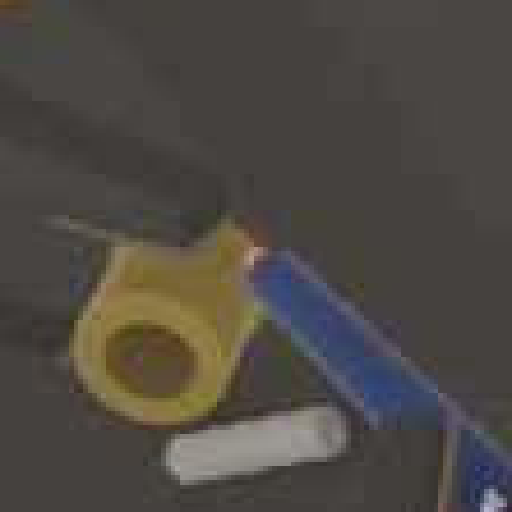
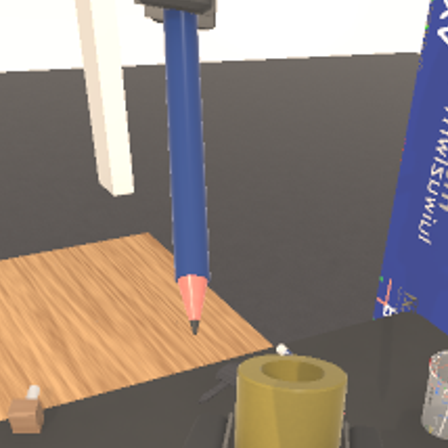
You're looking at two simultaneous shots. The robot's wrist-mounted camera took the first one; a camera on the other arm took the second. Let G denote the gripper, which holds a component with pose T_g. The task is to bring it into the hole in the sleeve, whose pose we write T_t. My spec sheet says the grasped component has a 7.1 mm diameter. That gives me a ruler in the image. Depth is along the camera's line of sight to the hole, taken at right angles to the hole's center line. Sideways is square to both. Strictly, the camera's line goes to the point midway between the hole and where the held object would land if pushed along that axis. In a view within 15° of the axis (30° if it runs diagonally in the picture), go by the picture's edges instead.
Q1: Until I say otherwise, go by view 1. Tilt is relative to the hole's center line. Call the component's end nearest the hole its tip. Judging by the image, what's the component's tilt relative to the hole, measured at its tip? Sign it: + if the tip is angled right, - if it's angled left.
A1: -24°

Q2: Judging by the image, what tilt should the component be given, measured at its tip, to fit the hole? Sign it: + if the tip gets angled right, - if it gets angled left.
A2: 24°

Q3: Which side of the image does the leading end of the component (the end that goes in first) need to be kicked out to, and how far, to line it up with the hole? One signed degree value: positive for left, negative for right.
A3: -24°

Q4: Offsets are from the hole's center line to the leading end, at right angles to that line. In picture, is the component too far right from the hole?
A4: Yes

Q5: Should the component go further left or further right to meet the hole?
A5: left

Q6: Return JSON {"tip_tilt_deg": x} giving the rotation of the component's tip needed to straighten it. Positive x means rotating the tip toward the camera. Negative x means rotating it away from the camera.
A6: {"tip_tilt_deg": 19}

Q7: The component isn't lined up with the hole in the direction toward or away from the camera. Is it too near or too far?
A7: Too near

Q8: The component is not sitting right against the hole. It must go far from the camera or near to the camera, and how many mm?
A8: Far from the camera, by 23.5 mm.
